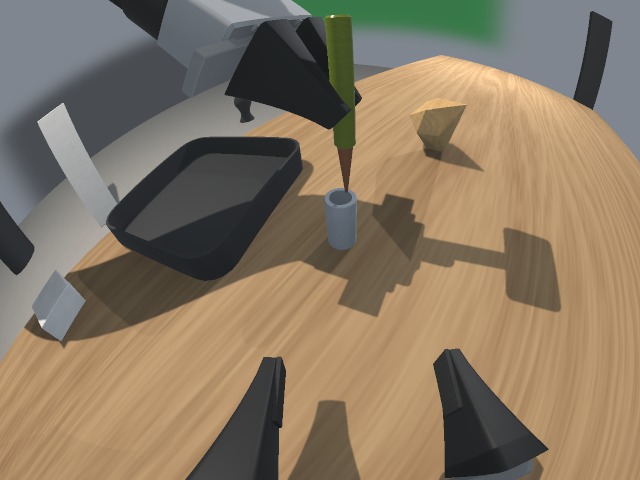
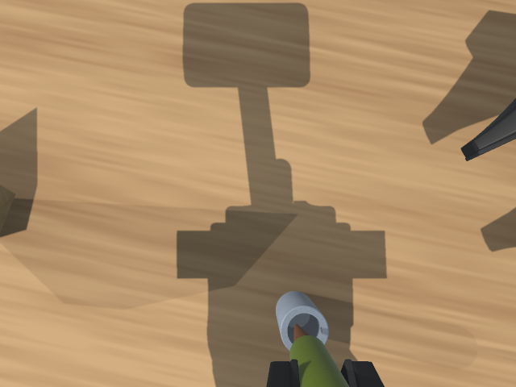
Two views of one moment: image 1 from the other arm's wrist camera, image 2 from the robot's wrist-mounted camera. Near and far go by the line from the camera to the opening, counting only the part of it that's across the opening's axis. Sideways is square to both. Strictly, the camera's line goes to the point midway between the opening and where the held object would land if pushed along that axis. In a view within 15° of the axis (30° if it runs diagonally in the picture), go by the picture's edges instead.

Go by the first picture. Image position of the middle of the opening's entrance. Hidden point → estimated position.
[340, 197]
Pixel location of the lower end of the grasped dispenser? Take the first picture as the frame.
[346, 191]
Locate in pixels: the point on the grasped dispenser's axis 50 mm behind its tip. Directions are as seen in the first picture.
[343, 104]
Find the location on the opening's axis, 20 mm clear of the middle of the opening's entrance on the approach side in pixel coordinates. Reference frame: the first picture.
[339, 166]
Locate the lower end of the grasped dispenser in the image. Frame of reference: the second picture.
[296, 326]
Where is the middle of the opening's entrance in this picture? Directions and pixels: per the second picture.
[304, 331]
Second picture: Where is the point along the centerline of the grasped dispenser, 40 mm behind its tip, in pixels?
[314, 368]
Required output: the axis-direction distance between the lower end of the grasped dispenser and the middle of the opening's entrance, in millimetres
2.1 mm
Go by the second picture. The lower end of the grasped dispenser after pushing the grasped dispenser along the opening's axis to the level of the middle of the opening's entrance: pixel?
[295, 324]
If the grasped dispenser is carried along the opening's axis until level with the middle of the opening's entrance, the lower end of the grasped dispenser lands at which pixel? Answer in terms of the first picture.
[346, 194]
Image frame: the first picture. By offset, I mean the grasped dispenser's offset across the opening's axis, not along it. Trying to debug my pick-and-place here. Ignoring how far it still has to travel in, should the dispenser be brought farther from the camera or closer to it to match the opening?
Closer
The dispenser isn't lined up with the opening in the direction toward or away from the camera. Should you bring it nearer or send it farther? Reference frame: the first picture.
Nearer
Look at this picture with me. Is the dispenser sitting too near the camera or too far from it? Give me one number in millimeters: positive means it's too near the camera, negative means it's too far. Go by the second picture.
+3.5 mm
